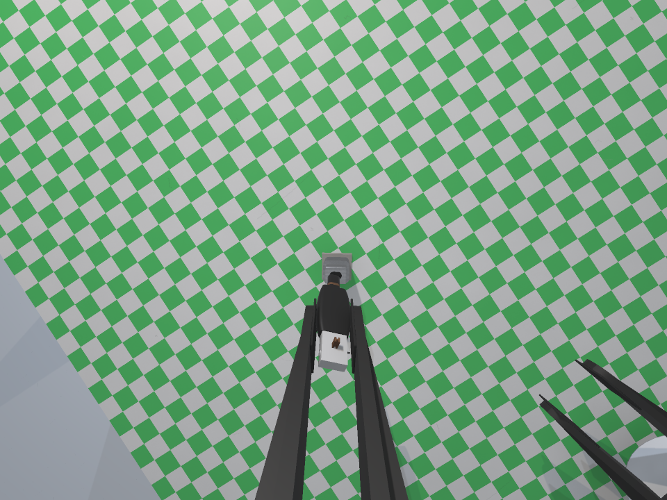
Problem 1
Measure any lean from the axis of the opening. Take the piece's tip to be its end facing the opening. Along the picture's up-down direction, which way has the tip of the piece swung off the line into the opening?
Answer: Upward

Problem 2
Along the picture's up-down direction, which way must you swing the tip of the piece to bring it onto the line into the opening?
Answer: Downward

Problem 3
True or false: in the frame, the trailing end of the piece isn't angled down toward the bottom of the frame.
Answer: False

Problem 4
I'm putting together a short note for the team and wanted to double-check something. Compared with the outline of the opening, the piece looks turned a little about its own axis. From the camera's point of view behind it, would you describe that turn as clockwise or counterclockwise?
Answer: Clockwise

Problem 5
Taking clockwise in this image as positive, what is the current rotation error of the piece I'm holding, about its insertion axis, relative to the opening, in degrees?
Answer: +16°

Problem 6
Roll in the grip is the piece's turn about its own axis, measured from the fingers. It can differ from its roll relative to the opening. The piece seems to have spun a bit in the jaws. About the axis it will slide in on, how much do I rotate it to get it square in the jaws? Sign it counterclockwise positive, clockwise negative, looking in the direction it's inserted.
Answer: 16°
